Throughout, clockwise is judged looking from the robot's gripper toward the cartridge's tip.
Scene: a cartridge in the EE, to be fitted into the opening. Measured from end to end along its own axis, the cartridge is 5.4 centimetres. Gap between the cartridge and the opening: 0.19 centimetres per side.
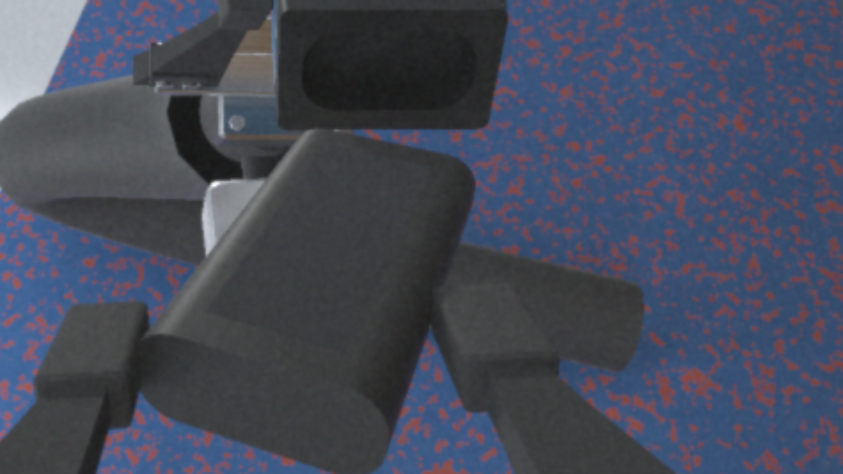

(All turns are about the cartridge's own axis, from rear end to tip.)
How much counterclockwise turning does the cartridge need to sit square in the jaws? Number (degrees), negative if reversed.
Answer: 5
